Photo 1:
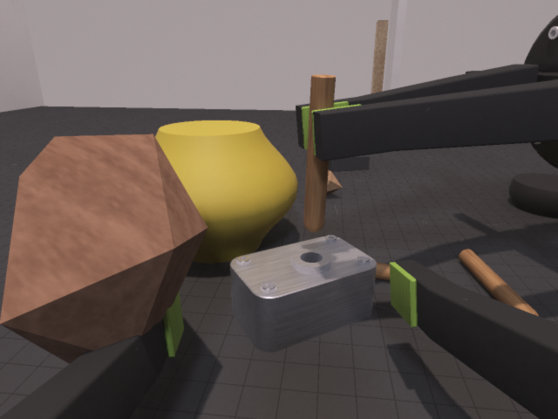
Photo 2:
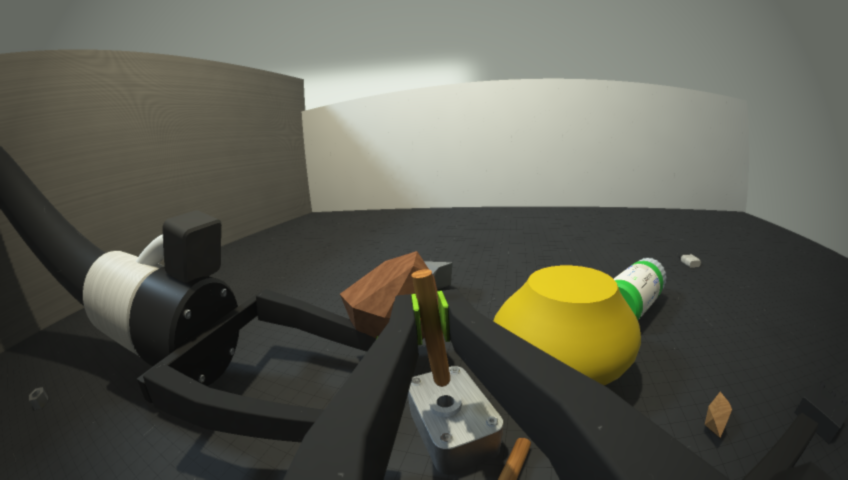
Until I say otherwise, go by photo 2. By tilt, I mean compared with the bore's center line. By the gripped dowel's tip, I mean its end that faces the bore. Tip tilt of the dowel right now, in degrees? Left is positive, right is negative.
-6°
